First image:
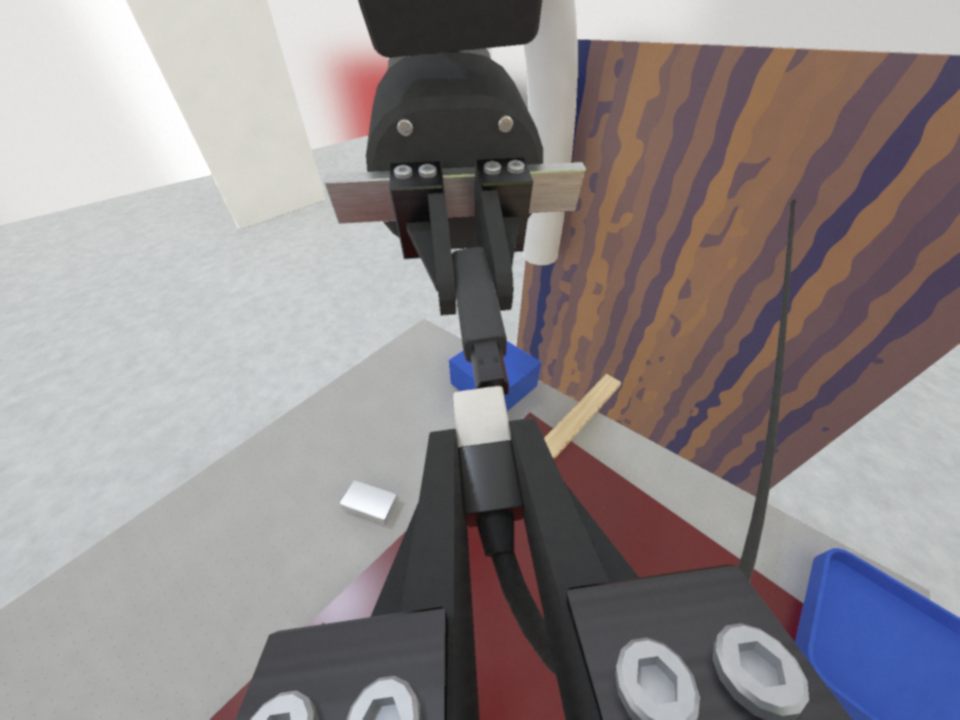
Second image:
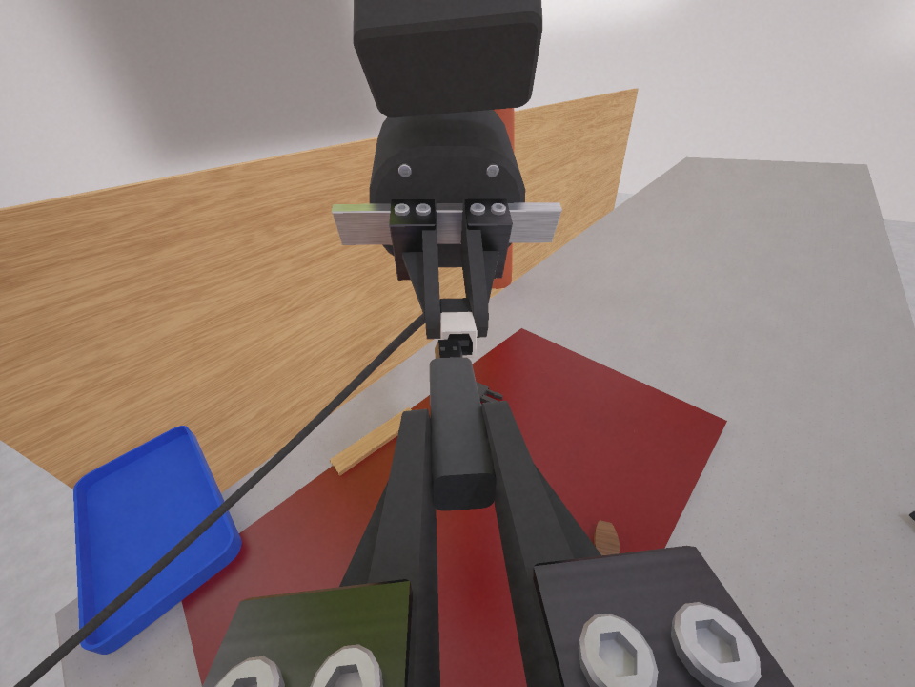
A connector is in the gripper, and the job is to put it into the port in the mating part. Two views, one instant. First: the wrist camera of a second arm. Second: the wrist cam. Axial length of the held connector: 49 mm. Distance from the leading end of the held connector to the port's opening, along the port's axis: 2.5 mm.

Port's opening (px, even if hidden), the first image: (478,400)
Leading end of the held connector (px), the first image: (492,389)
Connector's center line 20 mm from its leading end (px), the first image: (481,327)
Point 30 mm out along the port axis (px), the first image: (466,309)
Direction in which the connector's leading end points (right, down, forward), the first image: [0.13, 0.78, -0.61]
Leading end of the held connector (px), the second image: (447,349)
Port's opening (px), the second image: (459,344)
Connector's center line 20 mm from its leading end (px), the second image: (452,390)
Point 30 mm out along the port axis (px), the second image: (468,409)
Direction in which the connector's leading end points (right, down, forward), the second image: [-0.08, -0.50, 0.86]
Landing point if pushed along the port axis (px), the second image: (447,345)
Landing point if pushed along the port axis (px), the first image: (494,398)

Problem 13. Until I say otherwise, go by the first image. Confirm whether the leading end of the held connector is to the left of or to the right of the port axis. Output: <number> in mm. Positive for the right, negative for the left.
3.6

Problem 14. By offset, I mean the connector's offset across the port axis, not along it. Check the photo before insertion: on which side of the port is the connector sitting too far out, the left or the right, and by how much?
The right, 3.6 mm

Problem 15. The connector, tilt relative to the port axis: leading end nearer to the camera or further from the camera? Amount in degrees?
0°

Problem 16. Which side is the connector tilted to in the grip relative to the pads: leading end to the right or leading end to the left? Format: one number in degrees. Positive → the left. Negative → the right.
-1

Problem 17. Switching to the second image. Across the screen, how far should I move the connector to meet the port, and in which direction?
3.6 mm to the right

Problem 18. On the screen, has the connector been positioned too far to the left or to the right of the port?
It has been positioned too far to the left.
